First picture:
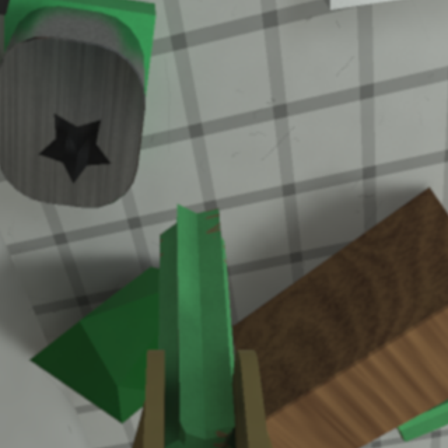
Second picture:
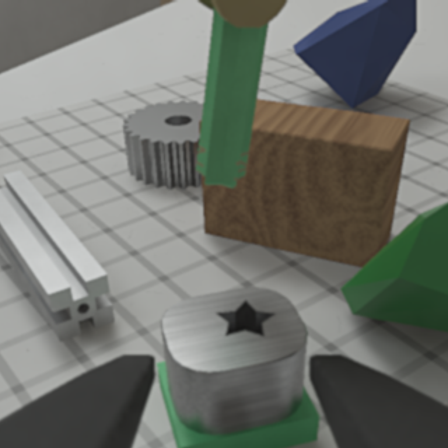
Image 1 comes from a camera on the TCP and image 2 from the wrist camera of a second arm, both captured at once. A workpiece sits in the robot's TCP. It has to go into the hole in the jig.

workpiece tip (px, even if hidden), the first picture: (193, 226)
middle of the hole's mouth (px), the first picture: (75, 147)
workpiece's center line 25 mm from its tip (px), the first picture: (197, 315)
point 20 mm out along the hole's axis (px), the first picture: (69, 189)
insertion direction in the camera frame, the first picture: [-0.03, -0.68, 0.73]
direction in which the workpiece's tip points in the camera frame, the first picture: [0.00, -0.78, 0.62]
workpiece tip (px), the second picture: (220, 179)
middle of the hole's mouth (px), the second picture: (245, 319)
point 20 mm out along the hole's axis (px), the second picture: (245, 255)
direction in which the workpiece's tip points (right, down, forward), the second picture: [-0.13, 0.78, 0.62]
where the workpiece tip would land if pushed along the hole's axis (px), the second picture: (222, 268)
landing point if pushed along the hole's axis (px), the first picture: (186, 164)

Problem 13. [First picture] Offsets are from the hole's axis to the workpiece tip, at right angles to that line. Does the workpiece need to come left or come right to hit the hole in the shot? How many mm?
Left, 25 mm

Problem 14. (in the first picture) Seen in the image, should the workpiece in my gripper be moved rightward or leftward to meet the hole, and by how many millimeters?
Leftward, 25 mm

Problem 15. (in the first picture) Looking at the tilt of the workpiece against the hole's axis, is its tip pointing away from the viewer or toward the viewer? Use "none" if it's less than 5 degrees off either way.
toward

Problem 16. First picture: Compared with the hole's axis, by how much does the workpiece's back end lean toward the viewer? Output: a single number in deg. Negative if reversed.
-9

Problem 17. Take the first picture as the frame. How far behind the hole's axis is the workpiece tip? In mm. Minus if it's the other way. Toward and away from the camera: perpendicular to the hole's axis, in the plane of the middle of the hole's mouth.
3

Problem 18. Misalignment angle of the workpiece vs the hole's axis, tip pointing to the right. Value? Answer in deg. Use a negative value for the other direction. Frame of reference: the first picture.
1
